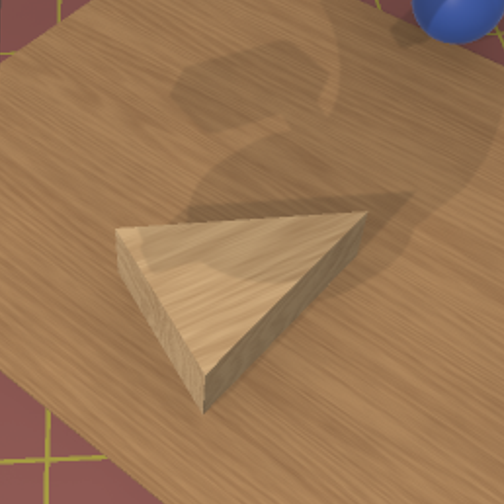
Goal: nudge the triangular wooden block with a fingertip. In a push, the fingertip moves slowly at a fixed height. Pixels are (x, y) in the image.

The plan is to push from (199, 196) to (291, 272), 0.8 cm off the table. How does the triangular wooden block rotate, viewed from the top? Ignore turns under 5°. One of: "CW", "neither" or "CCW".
CW
